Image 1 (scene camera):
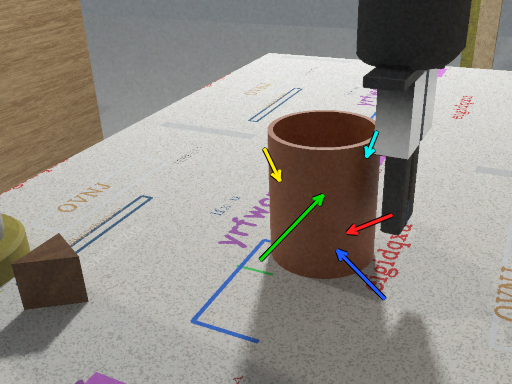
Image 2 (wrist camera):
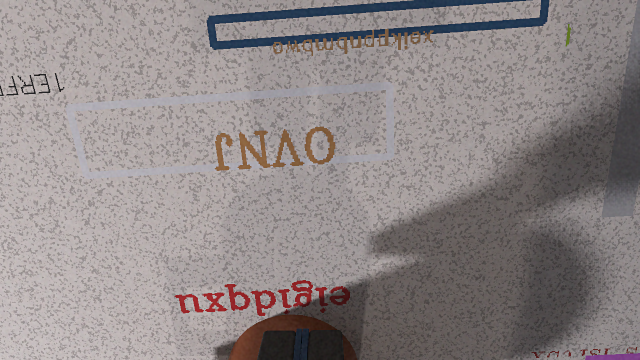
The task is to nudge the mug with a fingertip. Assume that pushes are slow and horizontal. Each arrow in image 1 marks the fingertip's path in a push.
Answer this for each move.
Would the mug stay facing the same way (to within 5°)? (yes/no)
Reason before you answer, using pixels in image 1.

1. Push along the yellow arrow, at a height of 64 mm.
Center of mass: (326, 195)
Path: (264, 149) to (279, 179)
Looking along the push, its line passes 36 mm right of the center of mass.
Pushing on the right turns it counterclockwise.
Answer: no
